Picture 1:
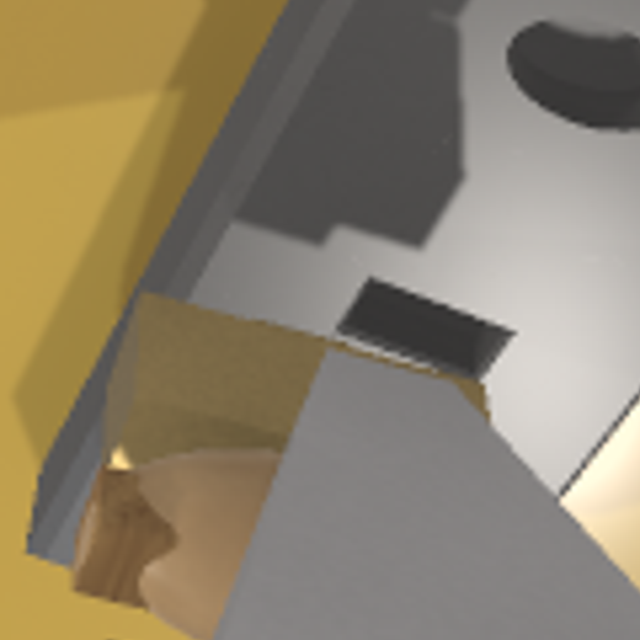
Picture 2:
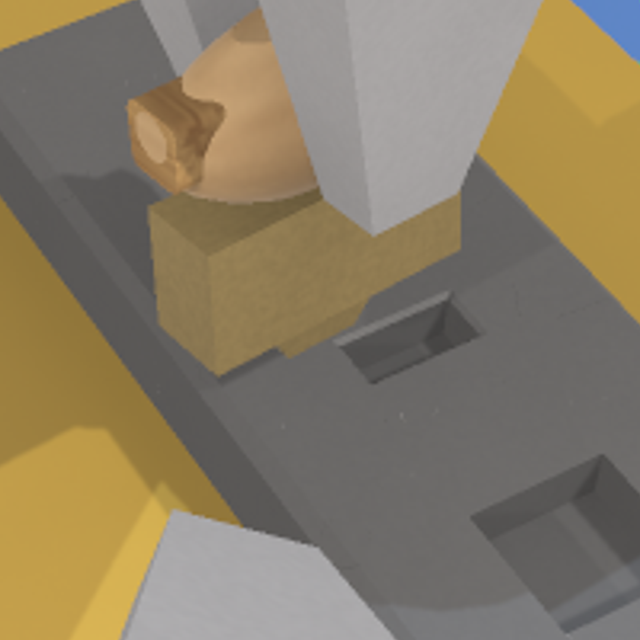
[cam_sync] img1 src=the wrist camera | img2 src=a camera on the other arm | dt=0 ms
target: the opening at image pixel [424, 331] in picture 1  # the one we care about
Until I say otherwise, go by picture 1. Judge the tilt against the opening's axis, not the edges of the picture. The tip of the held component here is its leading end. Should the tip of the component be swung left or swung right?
It should be swung right.
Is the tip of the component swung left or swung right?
It's swung left.
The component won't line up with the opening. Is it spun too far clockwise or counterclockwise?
It's spun 5° too far counterclockwise.
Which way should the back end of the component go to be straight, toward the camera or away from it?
Away from the camera, by 8°.
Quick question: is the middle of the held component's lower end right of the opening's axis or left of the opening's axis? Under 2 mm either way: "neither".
Left
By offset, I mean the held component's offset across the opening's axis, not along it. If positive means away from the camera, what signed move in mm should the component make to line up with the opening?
+4.6 mm
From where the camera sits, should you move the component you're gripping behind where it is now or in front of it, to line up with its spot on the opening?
Behind
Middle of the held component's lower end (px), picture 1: (293, 344)
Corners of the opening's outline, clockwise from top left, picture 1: (371, 282), (507, 334), (475, 378), (342, 329)
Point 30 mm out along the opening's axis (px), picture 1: (430, 619)
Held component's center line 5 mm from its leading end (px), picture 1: (296, 382)
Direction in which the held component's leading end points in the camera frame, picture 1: [0.01, -0.55, 0.83]
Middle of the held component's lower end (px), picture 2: (312, 333)
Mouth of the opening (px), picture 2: (410, 337)
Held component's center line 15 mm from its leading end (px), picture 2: (306, 200)
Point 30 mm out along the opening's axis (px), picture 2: (438, 96)
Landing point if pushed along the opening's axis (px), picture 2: (309, 384)
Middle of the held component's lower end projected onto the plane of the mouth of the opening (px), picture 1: (296, 286)
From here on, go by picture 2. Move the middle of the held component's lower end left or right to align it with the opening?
Right
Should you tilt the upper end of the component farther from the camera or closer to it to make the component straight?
closer
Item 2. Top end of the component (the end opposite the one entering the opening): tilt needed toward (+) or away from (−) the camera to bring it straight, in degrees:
7°
